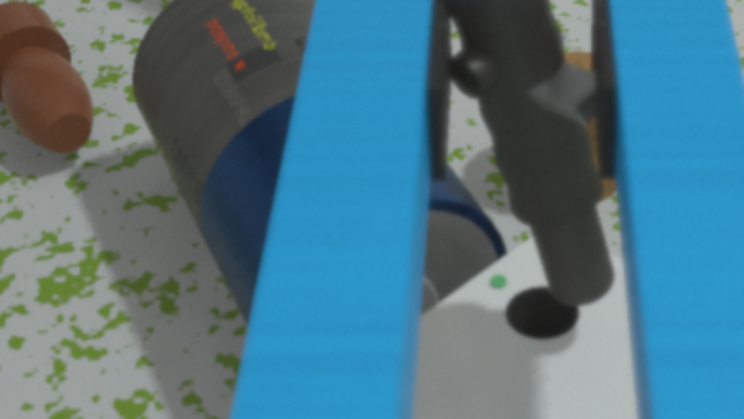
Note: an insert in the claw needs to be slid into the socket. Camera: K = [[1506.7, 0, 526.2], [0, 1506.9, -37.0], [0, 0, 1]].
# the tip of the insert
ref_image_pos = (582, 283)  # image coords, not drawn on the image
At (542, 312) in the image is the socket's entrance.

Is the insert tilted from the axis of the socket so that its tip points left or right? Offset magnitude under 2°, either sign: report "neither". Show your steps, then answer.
Tip at (582, 283)
30 mm back along its center line: (519, 69)
If it were straight, that would be at (586, 64)
The difference has a component of 66.8 px left
At about 9.77 px/mm, that's 66.8 / 9.77 = 6.8 mm
Its upper end leans asin(6.8 / 30) = 13° that way, so its tip points right
Answer: Right

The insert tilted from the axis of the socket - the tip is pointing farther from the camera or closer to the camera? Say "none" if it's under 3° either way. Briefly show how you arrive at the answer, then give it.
If it were straight, the insert would be seen about 47° from end-on
It's seen about 48° from end-on
Its upper end leans 48 - 47 = 1° farther from the camera, so its tip points closer to the camera
Answer: none

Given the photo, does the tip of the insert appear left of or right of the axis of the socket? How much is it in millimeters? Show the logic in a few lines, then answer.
Tip at (582, 283), socket at (542, 312)
Gap along the axis ≈ 6.9 mm
Pushed straight in, it lands at (581, 327)
Its miss has a component of 39.5 px right
Scale that way ≈ 8.65 px/mm
Offset = 39.5 / 8.65 = 4.6 mm
Answer: Right, 4.6 mm

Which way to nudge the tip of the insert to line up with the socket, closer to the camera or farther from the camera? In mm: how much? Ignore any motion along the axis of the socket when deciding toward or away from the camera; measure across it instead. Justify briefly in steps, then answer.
Tip at (582, 283), socket at (542, 312)
Gap along the axis ≈ 6.9 mm
Pushed straight in, it lands at (581, 327)
Its miss has a component of 14.9 px closer to the camera
Scale that way ≈ 6.24 px/mm
Offset = 14.9 / 6.24 = 2.4 mm
Answer: Farther, 2.4 mm
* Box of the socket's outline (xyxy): [505, 286, 579, 339]
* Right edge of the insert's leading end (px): (615, 277)
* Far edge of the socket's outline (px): (543, 286)
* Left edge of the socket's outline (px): (505, 311)
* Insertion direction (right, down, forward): [0.01, 0.85, 0.52]
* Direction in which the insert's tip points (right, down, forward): [0.23, 0.83, 0.50]
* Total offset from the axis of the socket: 5.2 mm
